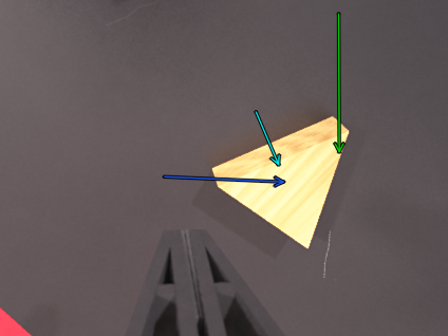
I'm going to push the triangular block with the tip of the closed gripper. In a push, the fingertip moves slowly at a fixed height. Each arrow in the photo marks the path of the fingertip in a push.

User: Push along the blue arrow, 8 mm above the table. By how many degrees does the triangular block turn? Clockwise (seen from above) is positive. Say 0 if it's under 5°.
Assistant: 0
